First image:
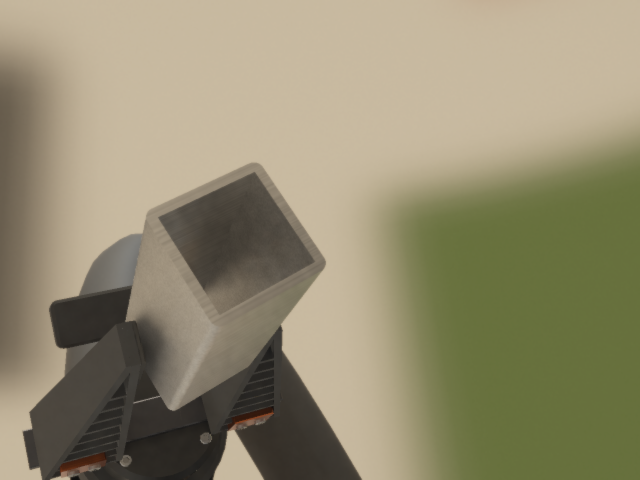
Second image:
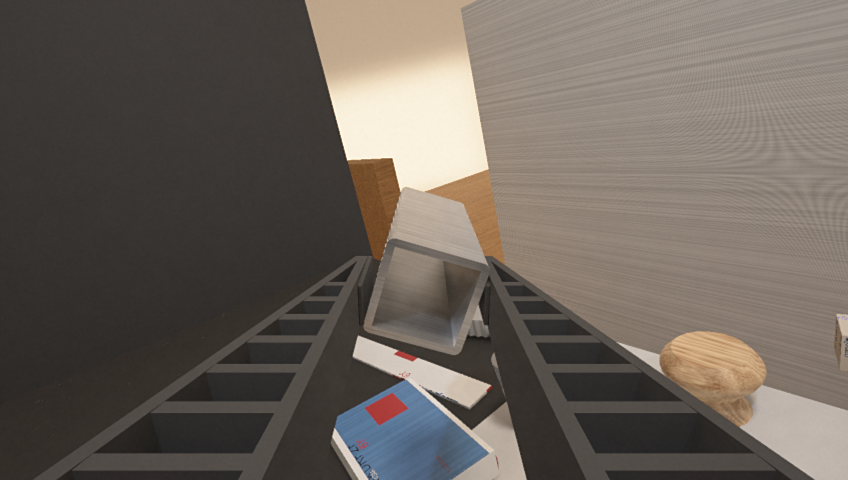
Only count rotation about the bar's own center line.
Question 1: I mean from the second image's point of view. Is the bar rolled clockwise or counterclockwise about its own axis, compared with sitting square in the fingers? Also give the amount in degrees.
Clockwise, 16.7°
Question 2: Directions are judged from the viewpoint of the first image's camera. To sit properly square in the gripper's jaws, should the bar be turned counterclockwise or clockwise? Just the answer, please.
Clockwise
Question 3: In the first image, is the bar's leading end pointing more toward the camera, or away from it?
Toward
